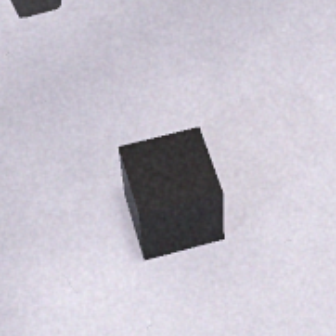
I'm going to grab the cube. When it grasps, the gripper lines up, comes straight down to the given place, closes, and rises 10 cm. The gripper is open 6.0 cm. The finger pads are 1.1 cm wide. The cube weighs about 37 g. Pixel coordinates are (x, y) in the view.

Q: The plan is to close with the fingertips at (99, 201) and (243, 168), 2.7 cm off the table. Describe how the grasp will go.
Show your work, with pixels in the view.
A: Way in: clear.
The fingers overlap it by 0.8 cm from their tips.
Width at the pads: 3.4 cm
Once gripped, the pads press on it head-on.
Weight: about 37 g
Center of mass: (171, 193), 0.2 cm horizontally from the middle of where it's gripped
The pads can hold that.
Answer: It's held firmly, and lifts cleanly.
